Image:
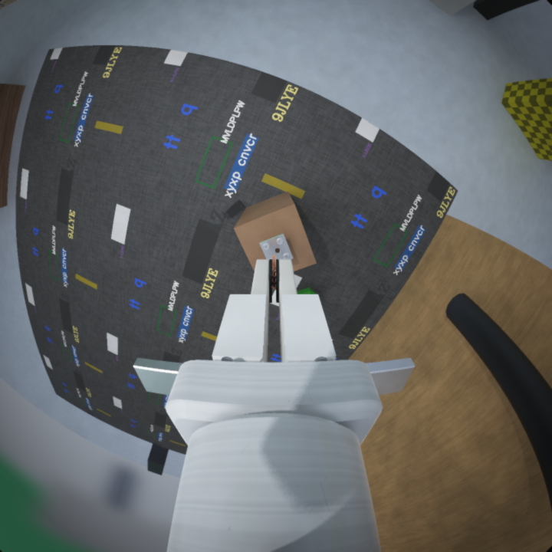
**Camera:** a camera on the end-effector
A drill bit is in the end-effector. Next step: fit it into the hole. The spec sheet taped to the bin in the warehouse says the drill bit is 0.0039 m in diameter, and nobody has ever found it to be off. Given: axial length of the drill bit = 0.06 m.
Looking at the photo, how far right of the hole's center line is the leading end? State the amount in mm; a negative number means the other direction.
-3.6
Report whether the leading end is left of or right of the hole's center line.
left
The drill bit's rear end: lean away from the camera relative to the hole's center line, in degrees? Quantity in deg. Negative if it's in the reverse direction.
0.0
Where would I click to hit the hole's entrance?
(277, 250)
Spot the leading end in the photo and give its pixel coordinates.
(273, 256)
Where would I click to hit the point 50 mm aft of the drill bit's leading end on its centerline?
(273, 281)
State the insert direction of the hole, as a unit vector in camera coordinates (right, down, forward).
[0.00, -0.44, 0.90]
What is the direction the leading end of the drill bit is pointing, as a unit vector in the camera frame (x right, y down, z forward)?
[0.00, -0.44, 0.90]
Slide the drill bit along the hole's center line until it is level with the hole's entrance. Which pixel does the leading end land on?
(273, 250)
